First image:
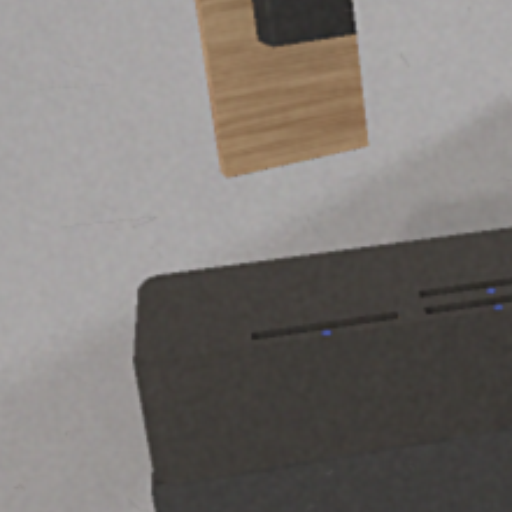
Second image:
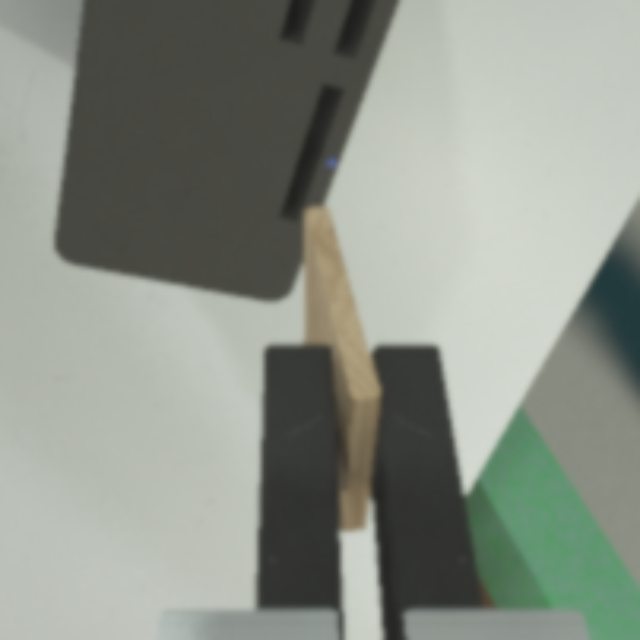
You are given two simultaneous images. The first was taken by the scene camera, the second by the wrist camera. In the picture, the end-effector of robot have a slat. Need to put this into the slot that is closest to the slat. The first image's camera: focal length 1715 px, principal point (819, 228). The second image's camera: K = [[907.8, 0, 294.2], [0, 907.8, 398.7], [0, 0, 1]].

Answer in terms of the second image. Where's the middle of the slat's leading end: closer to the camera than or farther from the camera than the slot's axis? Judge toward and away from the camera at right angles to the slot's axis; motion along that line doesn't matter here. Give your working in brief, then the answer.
The second image: leading end at (315, 281), slot at (309, 157)
The first image: leading end at (296, 159), slot at (325, 325)
Let g be the gap along the axis, d the offset away from the second image's camera, and s the offset to the right in the second image
s ≈ -1.7 mm
In the second image it looks 22.7 mm out along the axis: 0.52 g + 0.85 d + 0.01 s = 22.7
In the first image it looks 39.2 mm out along the axis: 0.92 g - 0.15 d - 0.35 s = 39.2
Solving: g = 42.1 mm, d = 1.0 mm
Final answer: Farther
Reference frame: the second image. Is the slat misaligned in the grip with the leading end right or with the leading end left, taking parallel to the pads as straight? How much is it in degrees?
8° left
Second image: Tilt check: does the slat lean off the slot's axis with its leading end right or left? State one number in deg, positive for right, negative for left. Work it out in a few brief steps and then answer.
Leading end at (315, 281)
30 mm back along its center line: (342, 396)
If it were straight, that would be at (326, 395)
The difference has a component of 15.2 px right
At about 5.99 px/mm, that's 15.2 / 5.99 = 2.5 mm
Its back end leans asin(2.5 / 30) = 5° that way, so its leading end points left
Final answer: -5
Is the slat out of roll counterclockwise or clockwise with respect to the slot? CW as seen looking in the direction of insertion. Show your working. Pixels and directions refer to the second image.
Across its leading end, its midline runs from (303, 282) to (326, 280)
Matched to the slot, that would run from (304, 279) to (325, 282)
So it's rolled about 16° counterclockwise
Final answer: Counterclockwise
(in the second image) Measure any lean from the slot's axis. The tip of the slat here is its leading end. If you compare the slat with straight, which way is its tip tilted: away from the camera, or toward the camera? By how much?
Toward the camera, 2 degrees
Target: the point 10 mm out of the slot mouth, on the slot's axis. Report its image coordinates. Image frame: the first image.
(320, 287)
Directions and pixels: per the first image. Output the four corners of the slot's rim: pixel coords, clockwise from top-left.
(250, 332), (396, 311), (398, 318), (251, 340)
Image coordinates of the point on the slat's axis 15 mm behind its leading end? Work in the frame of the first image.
(288, 99)
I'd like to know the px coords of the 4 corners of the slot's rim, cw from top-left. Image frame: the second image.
(323, 83), (344, 89), (298, 222), (278, 217)
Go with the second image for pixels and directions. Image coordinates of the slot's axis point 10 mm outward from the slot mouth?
(312, 182)
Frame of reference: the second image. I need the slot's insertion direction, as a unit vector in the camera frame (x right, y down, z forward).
[-0.05, -0.72, 0.69]
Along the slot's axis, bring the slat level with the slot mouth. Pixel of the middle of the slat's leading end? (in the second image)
(302, 161)
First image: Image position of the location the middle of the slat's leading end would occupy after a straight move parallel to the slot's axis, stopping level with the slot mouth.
(318, 324)
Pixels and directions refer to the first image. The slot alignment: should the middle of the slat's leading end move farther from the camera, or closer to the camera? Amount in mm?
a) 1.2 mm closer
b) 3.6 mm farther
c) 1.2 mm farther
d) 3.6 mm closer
a
